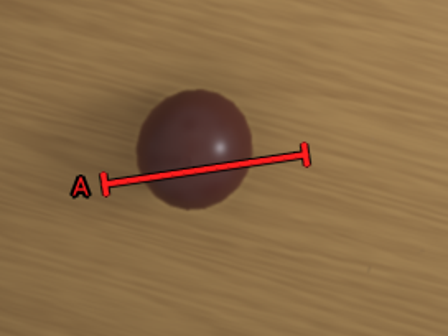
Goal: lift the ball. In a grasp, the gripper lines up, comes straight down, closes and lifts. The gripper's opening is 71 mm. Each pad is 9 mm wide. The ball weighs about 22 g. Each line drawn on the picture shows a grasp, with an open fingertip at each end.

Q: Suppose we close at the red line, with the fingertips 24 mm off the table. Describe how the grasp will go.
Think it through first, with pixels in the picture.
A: Open fingertips: [104, 184] and [305, 154]
Way in: clear.
The fingers overlap it by 17 mm from their tips.
Width at the pads: 39 mm
Once gripped, the pads press on it about 15° from head-on.
Weight: about 22 g
Center of mass: [195, 148], 7 mm horizontally from the middle of where it's gripped
The pads can hold that.
Answer: It's held firmly, and lifts cleanly.
